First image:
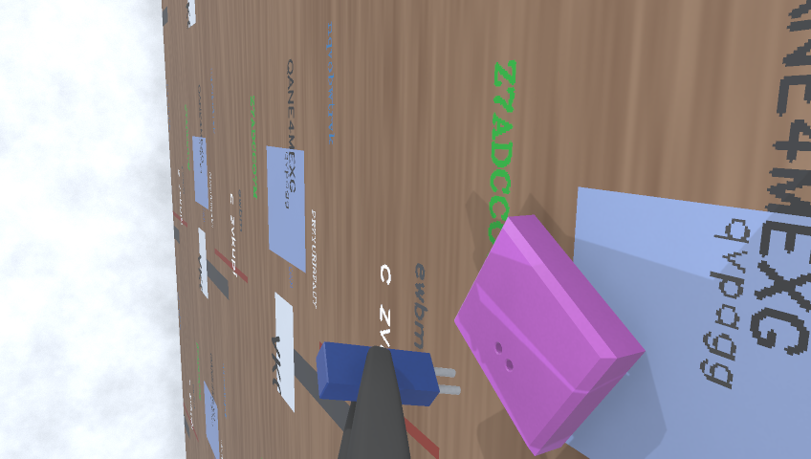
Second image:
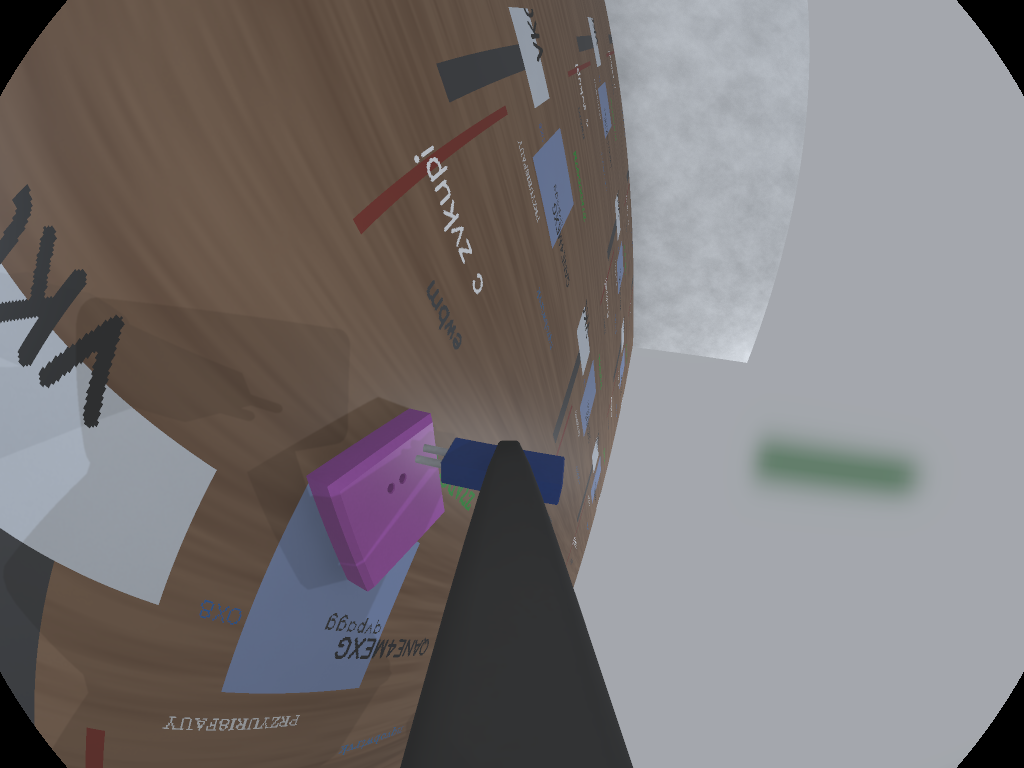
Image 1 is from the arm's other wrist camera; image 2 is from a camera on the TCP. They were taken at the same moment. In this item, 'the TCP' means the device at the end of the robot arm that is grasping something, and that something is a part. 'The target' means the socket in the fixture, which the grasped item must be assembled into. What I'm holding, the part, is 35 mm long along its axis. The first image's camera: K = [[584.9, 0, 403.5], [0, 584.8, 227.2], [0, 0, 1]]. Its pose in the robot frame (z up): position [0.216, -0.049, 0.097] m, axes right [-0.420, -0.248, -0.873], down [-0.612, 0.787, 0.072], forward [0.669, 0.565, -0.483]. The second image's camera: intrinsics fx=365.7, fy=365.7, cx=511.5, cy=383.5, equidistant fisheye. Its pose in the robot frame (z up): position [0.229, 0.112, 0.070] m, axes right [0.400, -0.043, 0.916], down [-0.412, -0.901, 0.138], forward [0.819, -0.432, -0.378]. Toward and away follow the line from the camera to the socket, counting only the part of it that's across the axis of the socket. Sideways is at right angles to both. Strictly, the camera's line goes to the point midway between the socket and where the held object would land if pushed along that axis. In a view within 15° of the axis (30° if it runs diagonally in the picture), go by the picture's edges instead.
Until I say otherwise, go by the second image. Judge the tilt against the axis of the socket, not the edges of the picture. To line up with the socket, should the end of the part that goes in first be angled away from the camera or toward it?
away

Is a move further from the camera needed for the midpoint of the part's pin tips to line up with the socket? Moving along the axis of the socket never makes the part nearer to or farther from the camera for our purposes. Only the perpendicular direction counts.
yes

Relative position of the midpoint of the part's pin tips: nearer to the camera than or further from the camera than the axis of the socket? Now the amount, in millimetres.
nearer, 5.7 mm

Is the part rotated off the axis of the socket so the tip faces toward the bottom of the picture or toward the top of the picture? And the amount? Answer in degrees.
down, 4°

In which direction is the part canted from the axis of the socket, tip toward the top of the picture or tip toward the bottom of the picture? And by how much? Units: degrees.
down, 4°
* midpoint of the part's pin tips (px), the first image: [456, 381]
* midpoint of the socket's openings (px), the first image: [503, 356]
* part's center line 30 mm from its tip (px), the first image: [342, 371]
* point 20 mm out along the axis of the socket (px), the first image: [433, 372]
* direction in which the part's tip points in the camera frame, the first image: [0.90, 0.18, 0.39]
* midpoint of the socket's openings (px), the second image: [397, 483]
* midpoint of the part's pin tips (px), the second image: [420, 453]
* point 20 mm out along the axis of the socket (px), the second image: [460, 505]
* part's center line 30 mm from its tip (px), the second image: [541, 476]
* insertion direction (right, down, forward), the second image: [-0.92, -0.14, 0.38]
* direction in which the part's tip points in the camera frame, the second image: [-0.98, -0.16, 0.11]
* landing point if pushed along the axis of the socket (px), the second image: [395, 445]
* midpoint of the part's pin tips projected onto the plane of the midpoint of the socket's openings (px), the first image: [482, 375]
